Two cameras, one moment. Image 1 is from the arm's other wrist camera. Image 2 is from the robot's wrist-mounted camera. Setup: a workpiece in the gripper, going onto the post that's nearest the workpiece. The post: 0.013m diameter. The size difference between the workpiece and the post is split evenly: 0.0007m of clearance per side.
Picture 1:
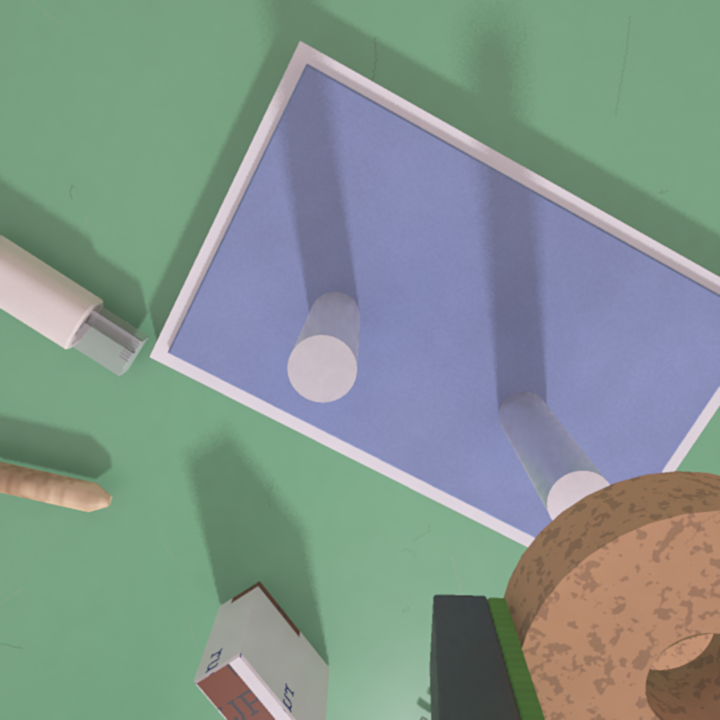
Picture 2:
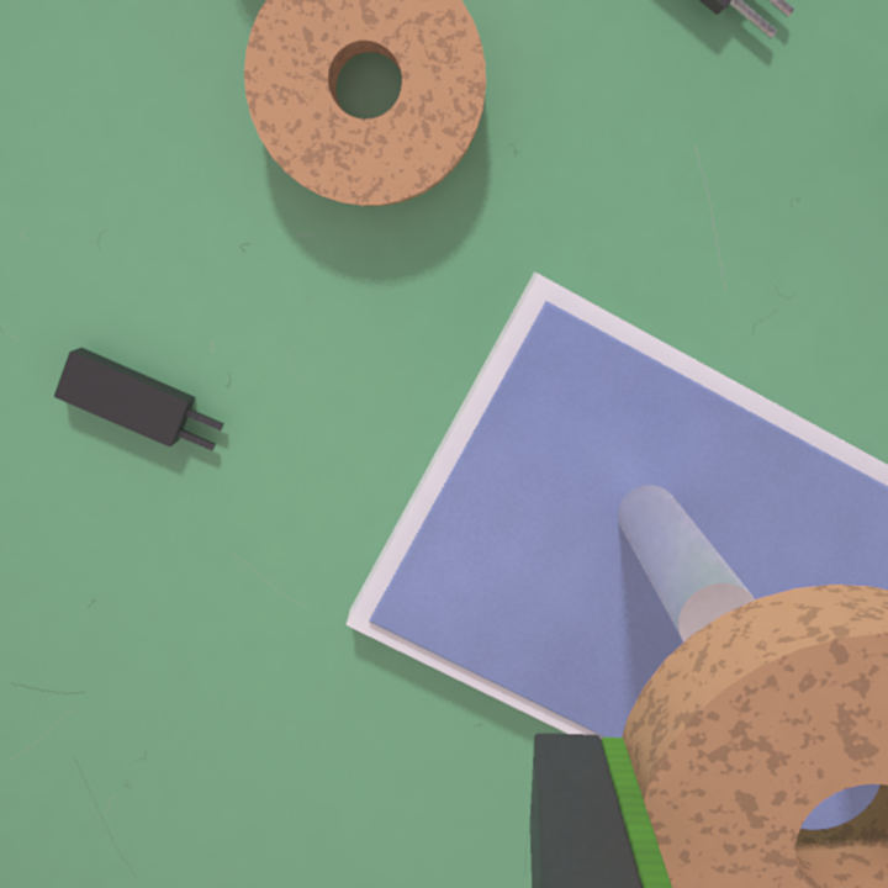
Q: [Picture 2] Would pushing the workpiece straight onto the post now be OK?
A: Yes. It's lined up and straight, so guide it straight on.
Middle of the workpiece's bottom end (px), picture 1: (664, 625)
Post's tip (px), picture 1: (580, 501)
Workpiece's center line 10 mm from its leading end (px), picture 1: (695, 671)
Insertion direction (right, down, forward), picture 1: [0.01, -0.24, 0.97]
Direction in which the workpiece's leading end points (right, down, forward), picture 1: [0.01, -0.24, 0.97]
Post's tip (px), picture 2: (719, 621)
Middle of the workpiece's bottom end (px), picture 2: (819, 774)
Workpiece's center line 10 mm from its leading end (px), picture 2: (856, 831)
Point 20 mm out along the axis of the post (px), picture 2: (761, 684)
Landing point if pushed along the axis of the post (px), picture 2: (718, 621)
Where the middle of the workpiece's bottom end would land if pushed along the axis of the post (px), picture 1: (582, 502)
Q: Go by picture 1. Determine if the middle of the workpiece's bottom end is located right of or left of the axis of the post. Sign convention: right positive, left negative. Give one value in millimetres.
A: 0.3
